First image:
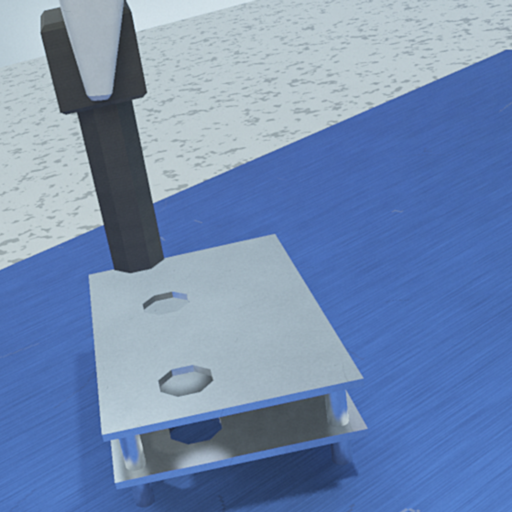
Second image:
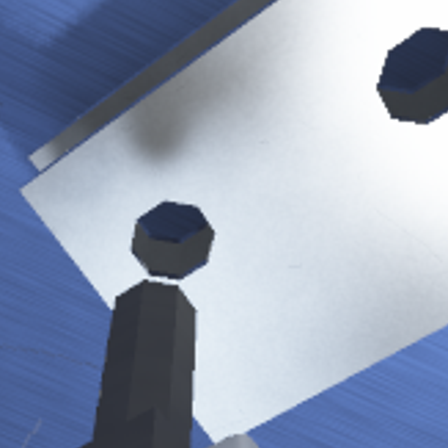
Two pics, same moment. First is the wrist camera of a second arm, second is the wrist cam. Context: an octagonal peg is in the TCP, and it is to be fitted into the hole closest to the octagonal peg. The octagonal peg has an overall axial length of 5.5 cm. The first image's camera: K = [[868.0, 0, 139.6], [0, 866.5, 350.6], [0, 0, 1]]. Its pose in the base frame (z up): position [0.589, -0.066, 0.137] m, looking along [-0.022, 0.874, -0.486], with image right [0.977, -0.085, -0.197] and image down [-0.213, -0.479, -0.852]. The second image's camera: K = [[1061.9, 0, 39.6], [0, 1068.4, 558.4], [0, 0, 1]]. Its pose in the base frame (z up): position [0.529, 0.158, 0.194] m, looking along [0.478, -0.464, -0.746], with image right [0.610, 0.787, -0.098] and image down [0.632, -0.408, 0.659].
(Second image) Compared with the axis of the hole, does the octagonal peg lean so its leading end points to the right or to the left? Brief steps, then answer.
Leading end at [152, 319]
20 mm back along its center line: [144, 400]
If it were straight, that would be at [149, 397]
The difference has a component of 5.5 px to the left
At about 7.96 px/mm, that's 5.5 / 7.96 = 0.7 mm
Its tail end leans asin(0.7 / 20) = 2° that way, so its leading end points to the right
Answer: right
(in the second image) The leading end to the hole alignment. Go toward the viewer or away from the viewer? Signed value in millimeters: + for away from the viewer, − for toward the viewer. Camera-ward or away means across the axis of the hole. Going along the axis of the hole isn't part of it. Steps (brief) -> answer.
The second image: leading end at [152, 319], hole at [172, 241]
The first image: leading end at [138, 260], hole at [185, 380]
Let g be the gap along the axis, d the offset away from the second image's camera, and s the offset to the right in the second image
s ≈ -2.7 mm
In the second image it looks 10.3 mm out along the axis: 0.42 g + 0.91 d + 0.02 s = 10.3
In the first image it looks 28.7 mm out along the axis: 0.85 g - 0.29 d + 0.44 s = 28.7
Solving: g = 33.7 mm, d = -4.2 mm
Answer: 4.2
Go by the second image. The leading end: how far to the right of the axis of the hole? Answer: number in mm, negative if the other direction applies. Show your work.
Leading end at [152, 319], hole at [172, 241]
Gap along the axis ≈ 33.7 mm
Pushed straight in, it lands at [156, 217]
Its miss has a component of 16.2 px to the left
Scale that way ≈ 6.1 px/mm
Offset = 16.2 / 6.1 = 2.7 mm
Answer: -2.7
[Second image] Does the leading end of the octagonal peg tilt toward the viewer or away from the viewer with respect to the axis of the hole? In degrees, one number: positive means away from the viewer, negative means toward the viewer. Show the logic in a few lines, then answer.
If it were straight, the octagonal peg would be seen about 29° from end-on
It's seen about 30° from end-on
Its tail end leans 30 - 29 = 1° away from the viewer, so its leading end points toward the viewer
Answer: -1
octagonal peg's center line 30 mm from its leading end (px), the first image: [110, 132]
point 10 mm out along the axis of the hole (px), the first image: [178, 345]
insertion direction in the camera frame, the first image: [0.20, 0.85, 0.49]
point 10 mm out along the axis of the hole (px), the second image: [172, 269]
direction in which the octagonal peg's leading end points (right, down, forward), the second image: [0.13, -0.67, 0.73]
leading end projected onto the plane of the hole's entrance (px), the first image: [165, 384]
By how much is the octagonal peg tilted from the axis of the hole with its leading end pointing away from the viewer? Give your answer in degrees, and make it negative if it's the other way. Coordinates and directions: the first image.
2
